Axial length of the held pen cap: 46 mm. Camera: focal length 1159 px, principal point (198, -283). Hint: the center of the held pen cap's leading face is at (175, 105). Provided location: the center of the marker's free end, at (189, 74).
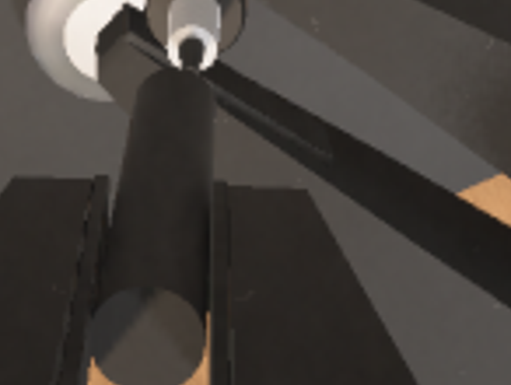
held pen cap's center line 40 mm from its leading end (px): (151, 301)
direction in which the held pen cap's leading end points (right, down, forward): [0.04, -0.14, 0.99]
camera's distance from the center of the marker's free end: 16.8 cm
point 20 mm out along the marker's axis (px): (182, 162)
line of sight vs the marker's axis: 31 deg
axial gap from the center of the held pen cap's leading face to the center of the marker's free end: 9.5 mm
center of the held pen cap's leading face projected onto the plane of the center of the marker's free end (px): (179, 67)
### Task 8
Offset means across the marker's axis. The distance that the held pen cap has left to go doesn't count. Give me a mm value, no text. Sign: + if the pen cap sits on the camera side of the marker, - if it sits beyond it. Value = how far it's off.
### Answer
1.0
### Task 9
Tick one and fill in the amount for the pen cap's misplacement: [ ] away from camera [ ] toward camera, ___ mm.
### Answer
Toward camera, 1.0 mm
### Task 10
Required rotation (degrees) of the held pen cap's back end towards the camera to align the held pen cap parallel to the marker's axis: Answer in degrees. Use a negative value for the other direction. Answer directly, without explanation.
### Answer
-5
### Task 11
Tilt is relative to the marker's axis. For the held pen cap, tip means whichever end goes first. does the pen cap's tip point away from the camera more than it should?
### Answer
yes
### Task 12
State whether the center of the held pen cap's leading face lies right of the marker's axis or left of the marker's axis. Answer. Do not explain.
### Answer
left
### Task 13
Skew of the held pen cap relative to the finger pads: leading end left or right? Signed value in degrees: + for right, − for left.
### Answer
1
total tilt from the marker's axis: 5 deg
